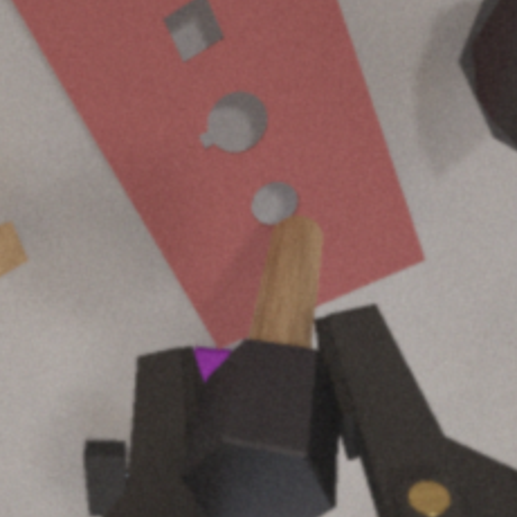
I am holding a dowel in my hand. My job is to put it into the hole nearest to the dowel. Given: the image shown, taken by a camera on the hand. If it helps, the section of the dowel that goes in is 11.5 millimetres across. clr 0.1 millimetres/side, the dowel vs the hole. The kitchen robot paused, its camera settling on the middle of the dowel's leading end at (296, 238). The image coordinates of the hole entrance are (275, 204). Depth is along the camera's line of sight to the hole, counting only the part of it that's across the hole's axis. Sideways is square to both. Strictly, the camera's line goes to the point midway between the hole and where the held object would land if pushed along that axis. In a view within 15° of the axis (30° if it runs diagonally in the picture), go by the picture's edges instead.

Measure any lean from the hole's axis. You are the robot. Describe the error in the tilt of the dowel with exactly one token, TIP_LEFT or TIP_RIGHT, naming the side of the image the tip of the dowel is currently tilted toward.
TIP_RIGHT
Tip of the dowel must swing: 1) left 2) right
1
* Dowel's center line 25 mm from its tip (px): (286, 297)
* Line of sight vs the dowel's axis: 28°
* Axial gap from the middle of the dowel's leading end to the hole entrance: 2.2 cm
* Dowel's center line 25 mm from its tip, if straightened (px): (317, 291)
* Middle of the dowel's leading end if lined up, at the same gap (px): (287, 240)
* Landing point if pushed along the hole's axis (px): (282, 203)
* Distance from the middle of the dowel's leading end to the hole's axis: 0.2 cm
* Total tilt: 14°
